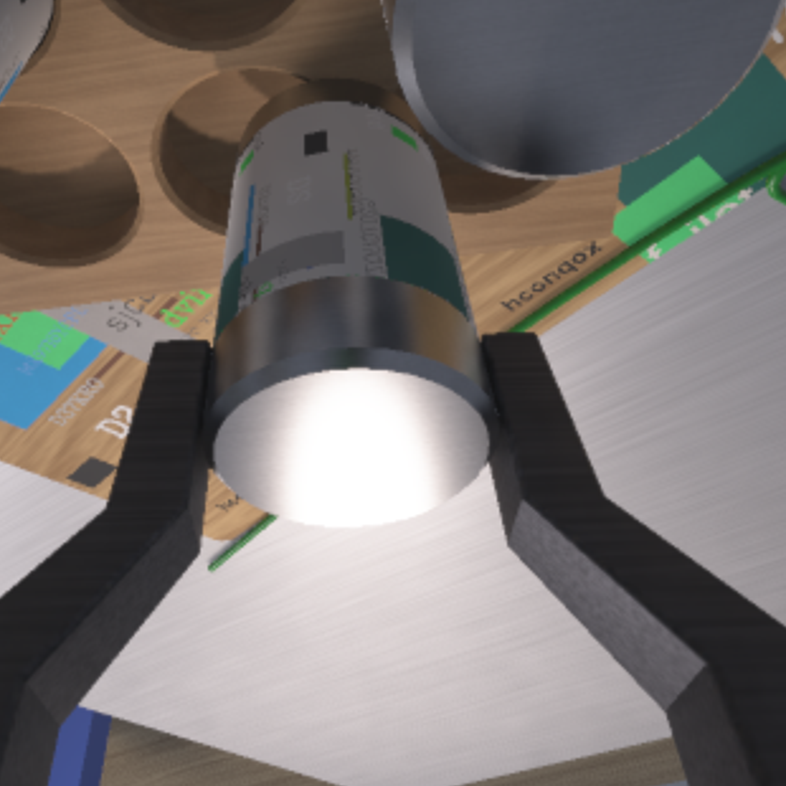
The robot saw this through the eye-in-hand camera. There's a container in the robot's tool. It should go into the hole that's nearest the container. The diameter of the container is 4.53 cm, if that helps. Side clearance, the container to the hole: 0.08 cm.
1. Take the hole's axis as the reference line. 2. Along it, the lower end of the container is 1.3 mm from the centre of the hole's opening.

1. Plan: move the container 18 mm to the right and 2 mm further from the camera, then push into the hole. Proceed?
No. That move goes the wrong way. Shift the container 18 mm to the left and 2 mm further from the camera. Then push it straight in.

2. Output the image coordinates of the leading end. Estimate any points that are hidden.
(334, 160)

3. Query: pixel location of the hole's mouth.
(257, 161)

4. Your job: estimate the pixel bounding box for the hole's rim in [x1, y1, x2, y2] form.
[158, 72, 355, 236]

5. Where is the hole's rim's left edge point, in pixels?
(158, 160)

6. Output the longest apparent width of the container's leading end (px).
175 px

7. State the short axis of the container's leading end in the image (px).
145 px

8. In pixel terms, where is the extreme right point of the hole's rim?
(355, 163)

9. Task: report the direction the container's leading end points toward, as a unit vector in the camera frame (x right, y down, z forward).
[-0.02, -0.64, 0.77]

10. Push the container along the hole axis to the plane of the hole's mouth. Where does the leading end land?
(333, 157)
